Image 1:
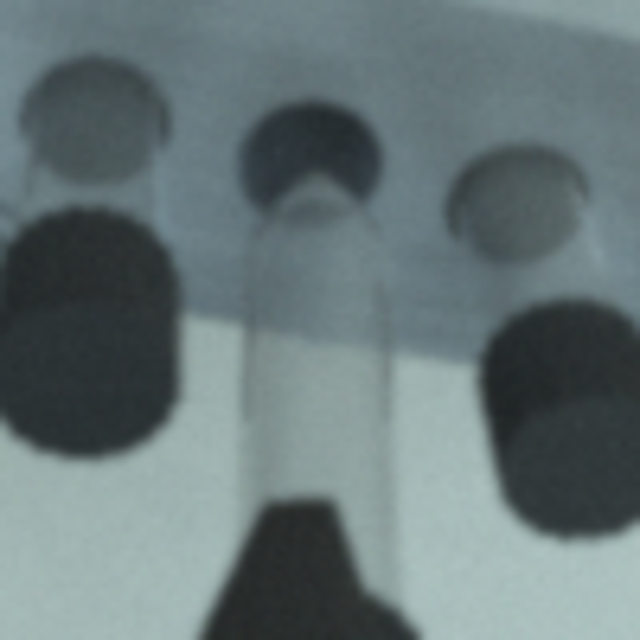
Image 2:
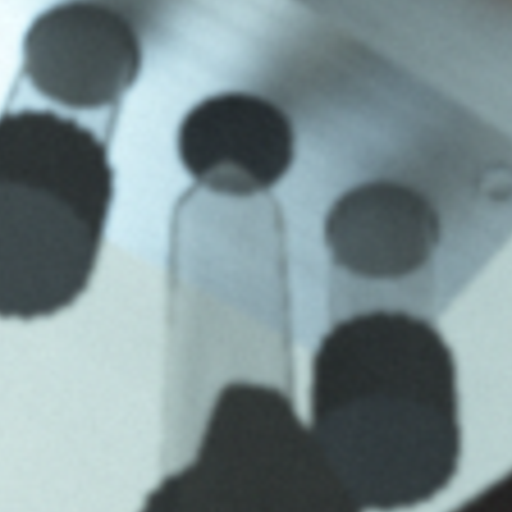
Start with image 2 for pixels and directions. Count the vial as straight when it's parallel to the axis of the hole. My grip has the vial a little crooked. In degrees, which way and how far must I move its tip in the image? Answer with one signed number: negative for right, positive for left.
-4.2°
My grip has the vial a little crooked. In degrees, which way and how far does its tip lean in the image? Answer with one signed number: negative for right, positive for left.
4.2°
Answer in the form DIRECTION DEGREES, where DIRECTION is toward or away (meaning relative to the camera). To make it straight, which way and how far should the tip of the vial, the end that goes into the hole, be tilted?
toward 1.9
